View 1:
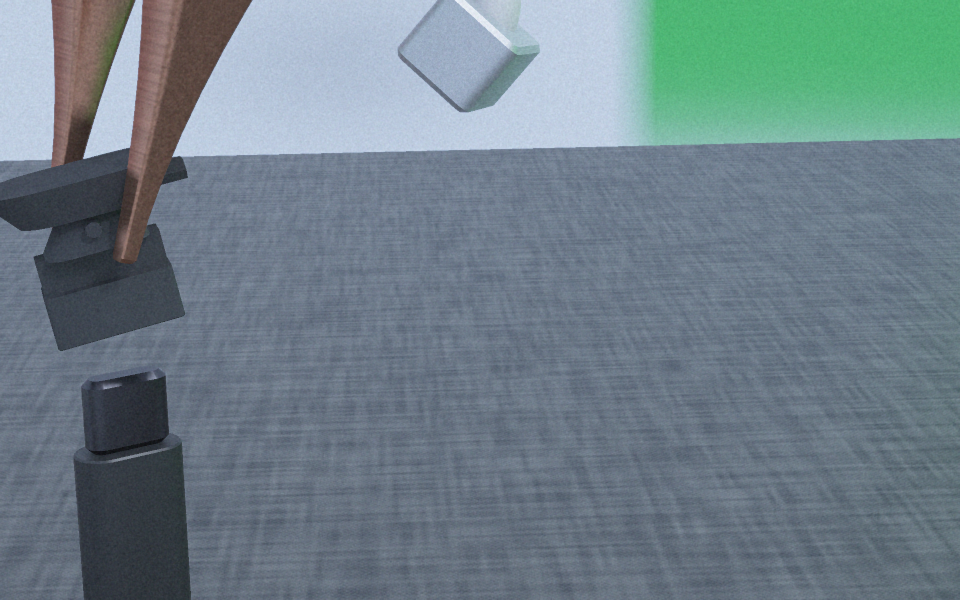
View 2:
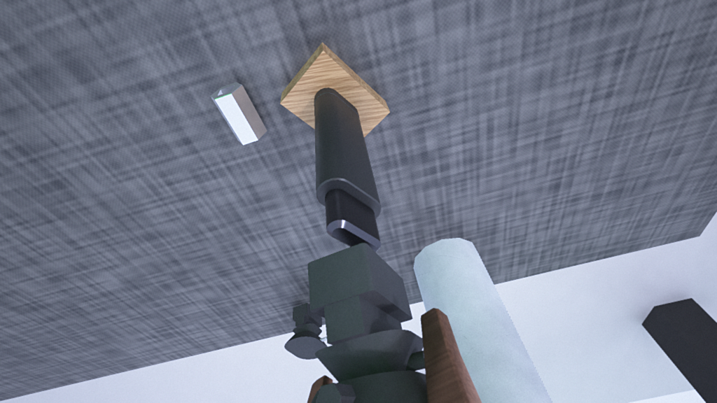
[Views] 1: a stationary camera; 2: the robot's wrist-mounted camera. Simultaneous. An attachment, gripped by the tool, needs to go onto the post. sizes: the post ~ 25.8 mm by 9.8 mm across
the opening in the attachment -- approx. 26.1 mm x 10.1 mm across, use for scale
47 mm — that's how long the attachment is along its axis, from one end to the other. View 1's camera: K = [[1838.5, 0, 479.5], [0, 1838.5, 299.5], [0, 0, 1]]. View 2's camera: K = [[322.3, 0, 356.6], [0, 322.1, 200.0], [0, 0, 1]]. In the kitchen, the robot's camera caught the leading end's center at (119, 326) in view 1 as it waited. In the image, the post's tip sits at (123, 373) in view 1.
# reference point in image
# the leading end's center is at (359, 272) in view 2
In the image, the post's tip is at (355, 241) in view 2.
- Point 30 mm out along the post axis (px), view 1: (116, 273)
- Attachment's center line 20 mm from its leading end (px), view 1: (101, 260)
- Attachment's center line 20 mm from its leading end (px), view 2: (369, 330)
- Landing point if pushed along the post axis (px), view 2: (355, 241)
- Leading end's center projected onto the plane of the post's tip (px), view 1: (123, 373)
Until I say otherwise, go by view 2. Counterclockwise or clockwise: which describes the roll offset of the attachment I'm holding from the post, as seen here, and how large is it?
Clockwise, 19°.
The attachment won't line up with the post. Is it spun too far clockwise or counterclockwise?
It's spun 19° too far clockwise.
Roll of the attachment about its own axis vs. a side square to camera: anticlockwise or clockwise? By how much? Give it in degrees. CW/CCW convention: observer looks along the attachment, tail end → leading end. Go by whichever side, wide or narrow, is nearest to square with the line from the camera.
21 degrees anticlockwise
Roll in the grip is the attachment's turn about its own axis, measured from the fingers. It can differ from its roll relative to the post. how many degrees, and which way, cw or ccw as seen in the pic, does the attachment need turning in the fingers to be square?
18° ccw
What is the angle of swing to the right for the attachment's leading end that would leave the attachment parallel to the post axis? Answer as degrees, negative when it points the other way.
1
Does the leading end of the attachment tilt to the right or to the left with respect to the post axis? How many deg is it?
1 degree left
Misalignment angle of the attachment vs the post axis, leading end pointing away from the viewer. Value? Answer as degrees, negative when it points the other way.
-12
